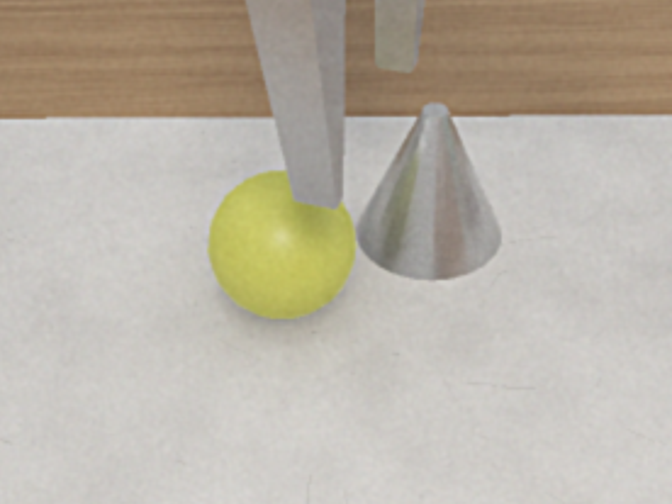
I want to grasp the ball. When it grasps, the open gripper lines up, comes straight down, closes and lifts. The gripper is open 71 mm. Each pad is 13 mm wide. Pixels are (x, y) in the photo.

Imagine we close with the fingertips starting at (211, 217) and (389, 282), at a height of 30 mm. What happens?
It's held firmly, and lifts cleanly.
